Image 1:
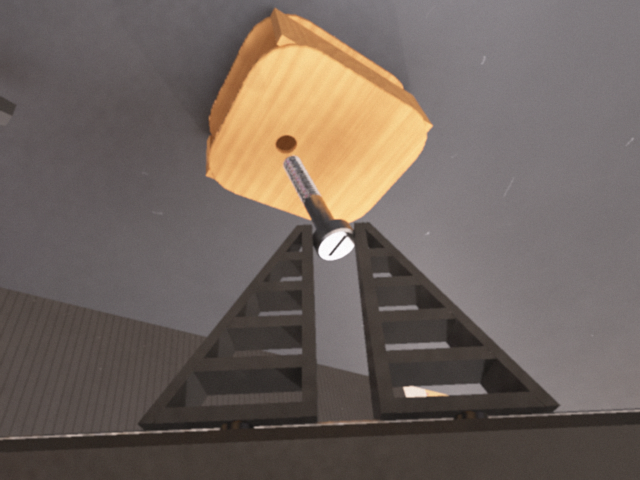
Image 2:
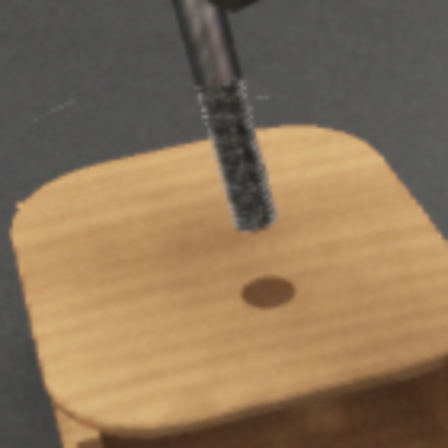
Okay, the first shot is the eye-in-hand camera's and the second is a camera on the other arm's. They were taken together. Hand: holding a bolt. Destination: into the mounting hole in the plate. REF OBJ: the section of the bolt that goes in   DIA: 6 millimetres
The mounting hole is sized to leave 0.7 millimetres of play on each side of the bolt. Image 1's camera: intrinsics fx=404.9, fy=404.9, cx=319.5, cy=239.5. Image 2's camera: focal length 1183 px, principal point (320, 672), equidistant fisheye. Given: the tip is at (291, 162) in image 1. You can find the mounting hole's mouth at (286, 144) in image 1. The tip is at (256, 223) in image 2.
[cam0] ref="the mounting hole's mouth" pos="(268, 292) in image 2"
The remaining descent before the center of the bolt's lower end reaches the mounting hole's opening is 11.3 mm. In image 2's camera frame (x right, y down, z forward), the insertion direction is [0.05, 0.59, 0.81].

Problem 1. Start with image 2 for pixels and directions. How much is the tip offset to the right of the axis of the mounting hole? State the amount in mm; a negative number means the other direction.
-0.7

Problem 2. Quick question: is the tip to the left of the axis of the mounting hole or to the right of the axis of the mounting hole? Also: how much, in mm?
0.7 mm left

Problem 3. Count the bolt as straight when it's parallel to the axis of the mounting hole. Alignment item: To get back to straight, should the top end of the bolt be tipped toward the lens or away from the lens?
The top end should be tipped 8° toward the lens.

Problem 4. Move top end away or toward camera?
toward

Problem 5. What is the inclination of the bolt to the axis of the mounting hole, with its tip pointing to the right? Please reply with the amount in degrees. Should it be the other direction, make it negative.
8

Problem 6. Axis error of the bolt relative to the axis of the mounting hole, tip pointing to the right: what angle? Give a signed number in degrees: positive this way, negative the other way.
8

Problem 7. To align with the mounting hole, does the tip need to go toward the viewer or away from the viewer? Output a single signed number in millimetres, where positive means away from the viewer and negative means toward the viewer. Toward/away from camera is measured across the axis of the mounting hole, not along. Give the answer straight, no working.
0.2

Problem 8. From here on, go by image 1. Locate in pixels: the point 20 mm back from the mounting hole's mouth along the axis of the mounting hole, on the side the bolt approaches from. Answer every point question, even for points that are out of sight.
(293, 181)

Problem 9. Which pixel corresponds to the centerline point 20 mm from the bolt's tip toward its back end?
(312, 201)

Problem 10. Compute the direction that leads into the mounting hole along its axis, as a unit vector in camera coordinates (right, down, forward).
[-0.17, -0.73, 0.67]

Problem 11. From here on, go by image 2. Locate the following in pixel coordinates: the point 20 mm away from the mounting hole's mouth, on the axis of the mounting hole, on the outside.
(256, 164)

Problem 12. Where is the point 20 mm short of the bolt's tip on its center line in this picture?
(219, 81)

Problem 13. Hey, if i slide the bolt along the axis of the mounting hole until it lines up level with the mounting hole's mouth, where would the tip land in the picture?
(262, 293)

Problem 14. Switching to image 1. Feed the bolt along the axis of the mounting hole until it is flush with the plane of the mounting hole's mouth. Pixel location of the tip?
(287, 142)
